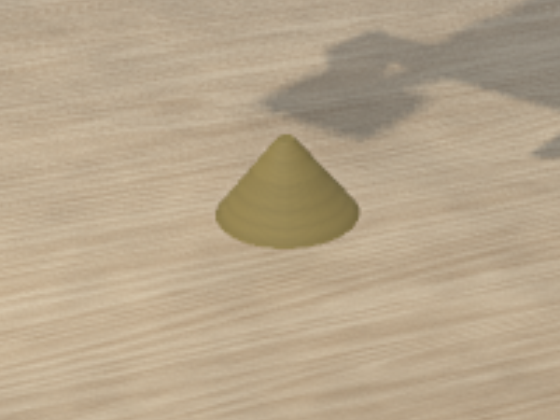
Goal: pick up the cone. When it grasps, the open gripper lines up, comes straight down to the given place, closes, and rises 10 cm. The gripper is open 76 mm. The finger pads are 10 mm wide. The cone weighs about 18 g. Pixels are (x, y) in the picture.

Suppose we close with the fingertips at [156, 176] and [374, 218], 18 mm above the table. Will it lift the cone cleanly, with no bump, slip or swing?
No.
